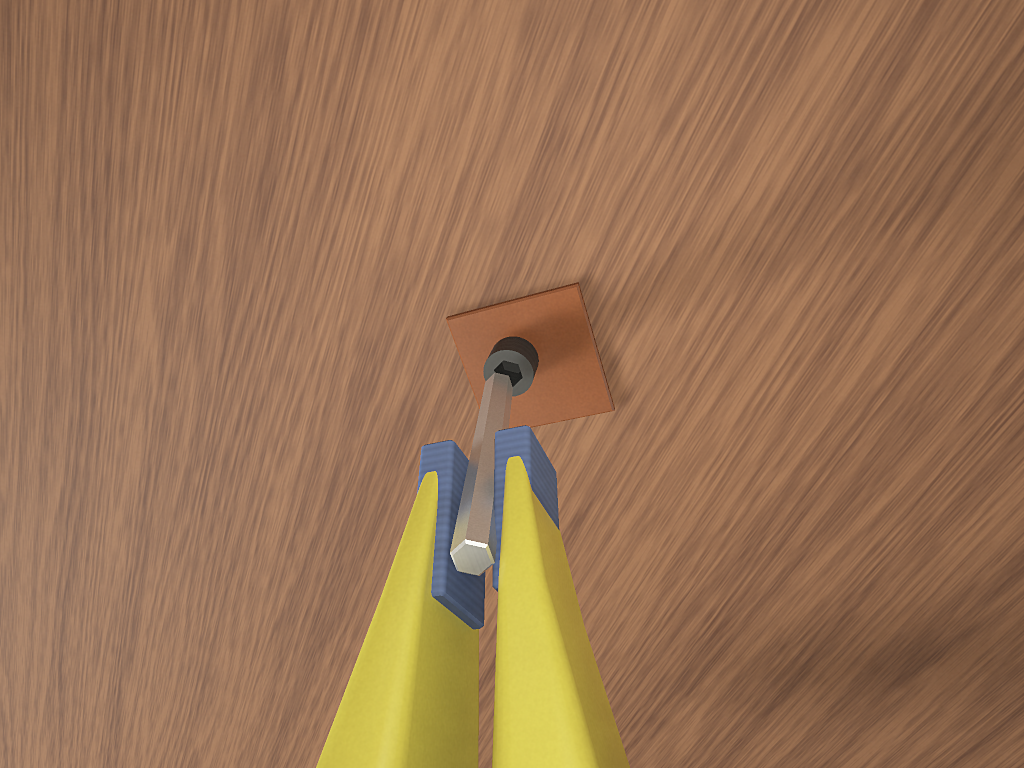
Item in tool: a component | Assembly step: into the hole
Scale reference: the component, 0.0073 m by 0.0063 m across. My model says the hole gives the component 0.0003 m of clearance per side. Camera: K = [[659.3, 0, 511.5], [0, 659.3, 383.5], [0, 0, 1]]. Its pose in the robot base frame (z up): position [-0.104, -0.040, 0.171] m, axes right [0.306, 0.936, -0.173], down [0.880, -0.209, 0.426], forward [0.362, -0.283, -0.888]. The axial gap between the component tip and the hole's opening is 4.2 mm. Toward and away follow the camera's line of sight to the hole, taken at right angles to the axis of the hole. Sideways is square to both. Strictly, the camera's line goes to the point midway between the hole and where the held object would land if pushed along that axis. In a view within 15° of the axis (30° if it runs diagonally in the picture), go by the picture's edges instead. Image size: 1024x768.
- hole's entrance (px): [508, 373]
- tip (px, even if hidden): [499, 384]
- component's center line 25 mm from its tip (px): [492, 427]
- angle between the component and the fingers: 30 degrees
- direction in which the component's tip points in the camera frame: [0.04, -0.38, 0.92]
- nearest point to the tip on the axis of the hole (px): [505, 380]
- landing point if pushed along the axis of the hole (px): [502, 377]
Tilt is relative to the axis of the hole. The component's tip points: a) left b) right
a
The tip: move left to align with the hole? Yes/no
no
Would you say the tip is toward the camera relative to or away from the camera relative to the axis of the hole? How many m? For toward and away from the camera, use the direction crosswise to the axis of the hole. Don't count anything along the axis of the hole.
0.0018 m away
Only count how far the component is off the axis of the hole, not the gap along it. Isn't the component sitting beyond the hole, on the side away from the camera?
Yes
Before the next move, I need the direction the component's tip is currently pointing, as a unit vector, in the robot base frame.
[0.01, -0.14, -0.99]
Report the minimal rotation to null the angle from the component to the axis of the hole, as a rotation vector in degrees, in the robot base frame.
[8, 0, 0]
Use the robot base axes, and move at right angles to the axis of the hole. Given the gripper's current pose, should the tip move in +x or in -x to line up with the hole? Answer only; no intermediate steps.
-x
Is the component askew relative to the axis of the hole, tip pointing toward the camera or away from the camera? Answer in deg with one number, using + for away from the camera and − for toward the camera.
6
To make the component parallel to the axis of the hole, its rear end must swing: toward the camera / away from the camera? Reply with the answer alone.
away
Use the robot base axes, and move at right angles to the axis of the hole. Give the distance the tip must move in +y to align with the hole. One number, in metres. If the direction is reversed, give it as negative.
0.0019
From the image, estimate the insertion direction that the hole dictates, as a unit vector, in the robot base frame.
[0.00, 0.00, -1.00]
